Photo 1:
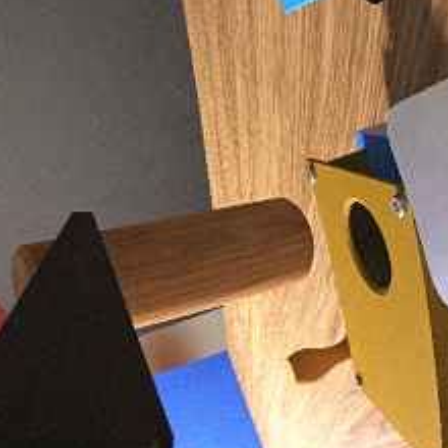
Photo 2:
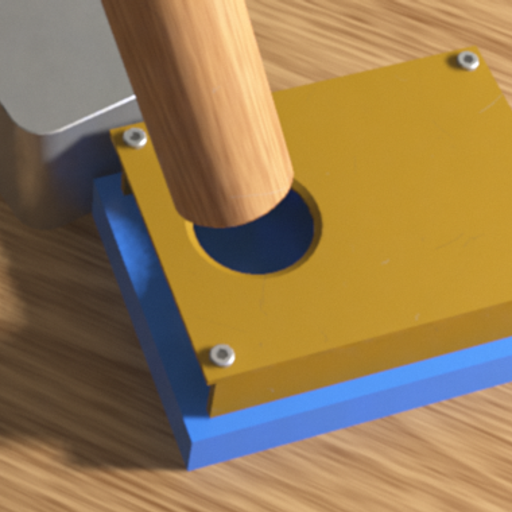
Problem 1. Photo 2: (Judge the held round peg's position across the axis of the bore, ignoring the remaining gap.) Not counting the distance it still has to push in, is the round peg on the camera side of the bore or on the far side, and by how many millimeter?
On the camera side, 10.6 mm.

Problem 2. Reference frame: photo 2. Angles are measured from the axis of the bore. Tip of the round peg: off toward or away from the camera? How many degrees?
Toward, 13°

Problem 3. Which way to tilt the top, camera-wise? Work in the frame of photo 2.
Toward the camera.

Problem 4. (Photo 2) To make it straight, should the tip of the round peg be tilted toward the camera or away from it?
The tip should be tilted 13° away from the camera.

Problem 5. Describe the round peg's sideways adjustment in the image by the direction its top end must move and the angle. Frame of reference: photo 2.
Right, 22°

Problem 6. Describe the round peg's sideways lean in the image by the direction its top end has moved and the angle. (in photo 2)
Left, 22°

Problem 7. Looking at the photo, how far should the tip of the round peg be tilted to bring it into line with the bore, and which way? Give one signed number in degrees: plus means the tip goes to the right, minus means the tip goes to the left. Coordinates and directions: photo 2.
-22°

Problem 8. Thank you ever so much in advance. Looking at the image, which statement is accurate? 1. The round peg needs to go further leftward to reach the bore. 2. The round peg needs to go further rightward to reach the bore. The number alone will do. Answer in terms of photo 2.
2

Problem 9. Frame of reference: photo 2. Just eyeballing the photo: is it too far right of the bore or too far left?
It's too far left.
